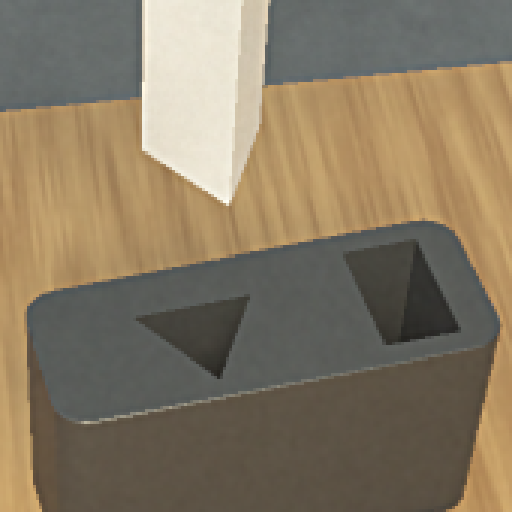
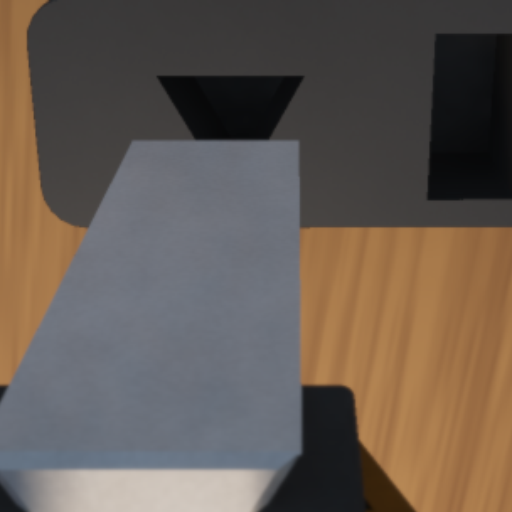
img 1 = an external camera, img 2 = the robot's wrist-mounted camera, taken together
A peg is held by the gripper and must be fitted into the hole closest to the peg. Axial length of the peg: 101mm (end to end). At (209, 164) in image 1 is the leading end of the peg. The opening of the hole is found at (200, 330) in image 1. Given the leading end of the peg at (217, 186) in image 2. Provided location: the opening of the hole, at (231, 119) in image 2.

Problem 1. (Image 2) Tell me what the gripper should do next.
It's lined up and straight, so slide it straight in.
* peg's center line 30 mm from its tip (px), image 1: (216, 35)
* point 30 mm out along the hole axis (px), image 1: (206, 223)
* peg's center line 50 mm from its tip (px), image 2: (192, 303)
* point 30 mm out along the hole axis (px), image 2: (223, 160)
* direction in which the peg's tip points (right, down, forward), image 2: [0.00, -0.46, 0.89]
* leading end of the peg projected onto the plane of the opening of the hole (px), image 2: (231, 120)
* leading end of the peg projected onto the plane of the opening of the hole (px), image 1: (200, 330)
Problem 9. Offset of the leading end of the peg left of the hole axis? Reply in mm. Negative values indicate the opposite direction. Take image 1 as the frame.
0.1
